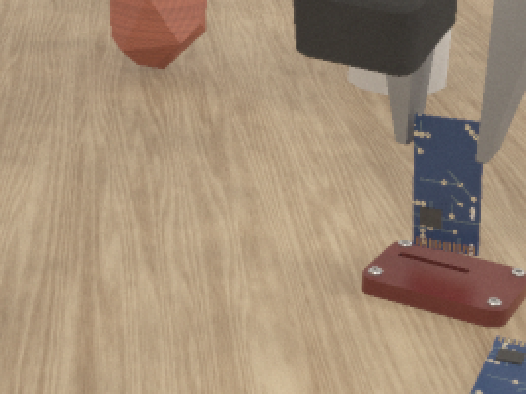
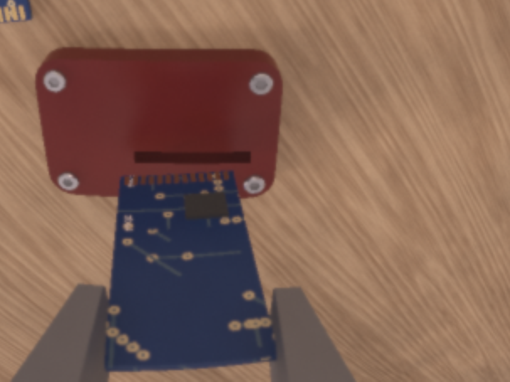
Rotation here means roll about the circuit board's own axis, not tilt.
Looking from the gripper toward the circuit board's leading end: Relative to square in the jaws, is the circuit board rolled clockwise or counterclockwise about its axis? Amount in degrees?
counterclockwise, 1.2°

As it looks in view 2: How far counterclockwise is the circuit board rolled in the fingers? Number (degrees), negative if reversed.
1.2
